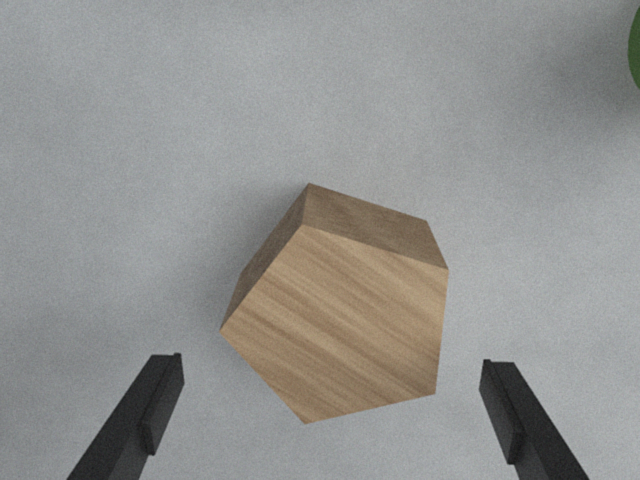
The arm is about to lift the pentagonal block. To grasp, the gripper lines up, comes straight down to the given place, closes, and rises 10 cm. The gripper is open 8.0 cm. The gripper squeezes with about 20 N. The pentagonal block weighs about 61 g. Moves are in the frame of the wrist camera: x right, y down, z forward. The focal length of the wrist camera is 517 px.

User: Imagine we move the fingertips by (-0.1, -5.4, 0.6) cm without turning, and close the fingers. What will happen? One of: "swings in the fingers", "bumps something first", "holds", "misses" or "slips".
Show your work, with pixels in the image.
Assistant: Open fingertips: (184, 172) and (469, 175)
Their height above the table: 1.7 cm
Way in: clear.
Between the pads: nothing. They close 0.3 cm to the side of it.
Answer: misses
